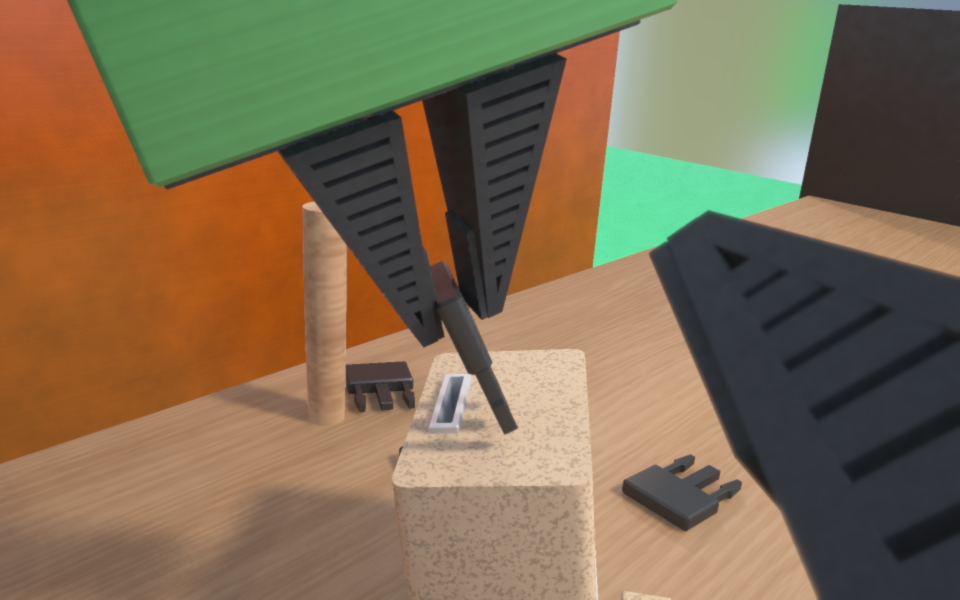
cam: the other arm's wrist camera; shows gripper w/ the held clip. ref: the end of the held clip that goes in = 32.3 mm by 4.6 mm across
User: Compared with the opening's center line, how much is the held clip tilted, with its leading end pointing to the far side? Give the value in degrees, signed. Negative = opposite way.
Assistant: 1

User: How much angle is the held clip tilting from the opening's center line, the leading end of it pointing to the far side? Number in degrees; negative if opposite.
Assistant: 1

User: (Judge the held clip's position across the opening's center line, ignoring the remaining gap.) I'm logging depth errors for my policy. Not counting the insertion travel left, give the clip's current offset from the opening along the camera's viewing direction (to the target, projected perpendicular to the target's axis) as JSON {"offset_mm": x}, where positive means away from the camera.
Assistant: {"offset_mm": -17.0}

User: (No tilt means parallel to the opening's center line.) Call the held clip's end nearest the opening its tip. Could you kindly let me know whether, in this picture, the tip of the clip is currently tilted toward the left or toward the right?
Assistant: The tip is tilted toward the right.

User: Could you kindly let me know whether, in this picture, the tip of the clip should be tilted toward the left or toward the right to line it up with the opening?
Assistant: The tip should be tilted toward the left.

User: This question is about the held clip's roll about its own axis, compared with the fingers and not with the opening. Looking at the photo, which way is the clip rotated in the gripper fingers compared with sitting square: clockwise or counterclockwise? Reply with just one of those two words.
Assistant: clockwise

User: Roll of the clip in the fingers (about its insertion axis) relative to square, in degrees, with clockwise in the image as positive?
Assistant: 16°

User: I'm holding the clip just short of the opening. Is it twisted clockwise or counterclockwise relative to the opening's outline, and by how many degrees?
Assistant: Counterclockwise, 15 degrees.

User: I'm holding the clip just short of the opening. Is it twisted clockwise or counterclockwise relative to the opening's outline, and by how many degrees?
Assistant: Counterclockwise, 15 degrees.
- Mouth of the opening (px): [450, 398]
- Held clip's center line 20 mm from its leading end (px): [476, 355]
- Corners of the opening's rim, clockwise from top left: [449, 376], [464, 376], [452, 422], [435, 423]
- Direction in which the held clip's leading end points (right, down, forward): [0.40, 0.85, 0.35]
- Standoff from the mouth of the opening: 3.2 mm
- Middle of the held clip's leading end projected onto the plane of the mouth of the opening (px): [503, 418]
